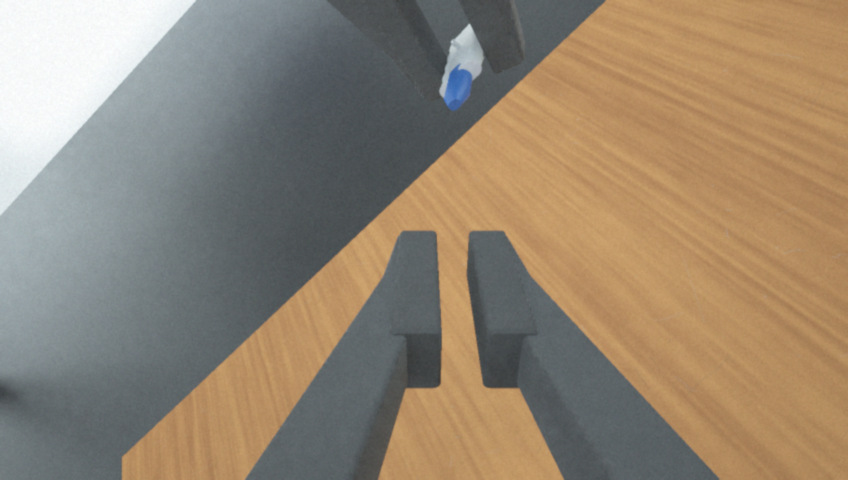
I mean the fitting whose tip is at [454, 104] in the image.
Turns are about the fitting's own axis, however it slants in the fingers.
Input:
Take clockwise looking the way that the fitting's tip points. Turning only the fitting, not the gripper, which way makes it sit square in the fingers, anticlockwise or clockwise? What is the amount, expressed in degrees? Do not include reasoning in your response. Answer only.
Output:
22° anticlockwise
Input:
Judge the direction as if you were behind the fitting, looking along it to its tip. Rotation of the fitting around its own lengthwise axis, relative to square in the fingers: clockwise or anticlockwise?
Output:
Clockwise
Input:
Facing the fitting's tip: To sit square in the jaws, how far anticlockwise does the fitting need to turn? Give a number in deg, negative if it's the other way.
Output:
-22
